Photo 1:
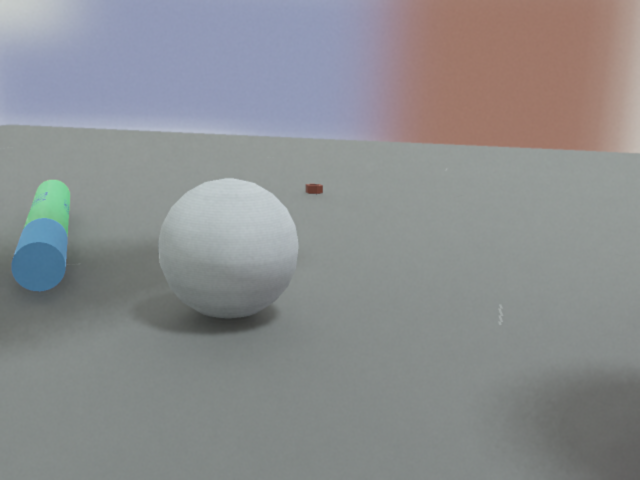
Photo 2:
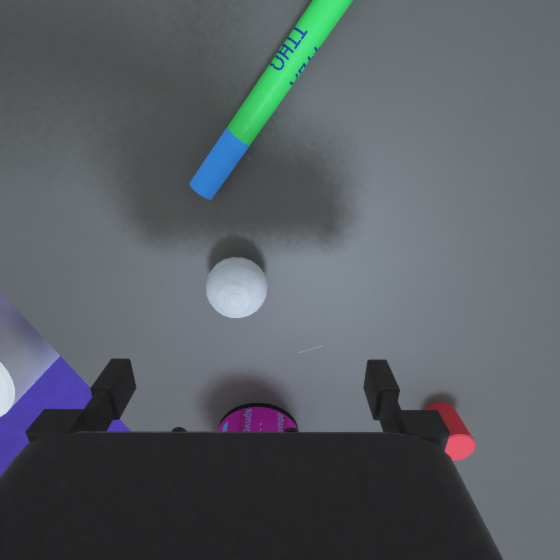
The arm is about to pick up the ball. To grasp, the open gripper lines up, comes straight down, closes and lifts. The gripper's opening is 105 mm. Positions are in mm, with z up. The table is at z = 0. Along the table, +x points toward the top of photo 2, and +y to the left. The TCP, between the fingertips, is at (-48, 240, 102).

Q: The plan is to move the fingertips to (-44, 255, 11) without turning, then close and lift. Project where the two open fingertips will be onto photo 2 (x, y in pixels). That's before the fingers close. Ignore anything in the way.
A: (162, 281) and (314, 281)

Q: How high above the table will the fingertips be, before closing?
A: 11 mm

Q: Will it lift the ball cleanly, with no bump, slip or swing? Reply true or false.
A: true

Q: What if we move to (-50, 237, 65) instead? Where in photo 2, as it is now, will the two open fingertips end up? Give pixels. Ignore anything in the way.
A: (165, 332) and (354, 333)

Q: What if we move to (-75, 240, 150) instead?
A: (95, 523) and (387, 523)
